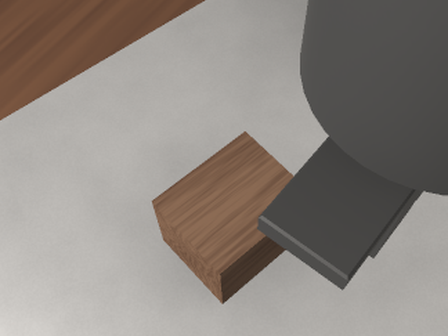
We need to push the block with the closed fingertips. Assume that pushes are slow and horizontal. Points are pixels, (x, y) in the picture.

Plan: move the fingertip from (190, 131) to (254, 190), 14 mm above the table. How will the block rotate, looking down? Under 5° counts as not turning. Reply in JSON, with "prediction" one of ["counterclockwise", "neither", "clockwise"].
{"prediction": "clockwise"}
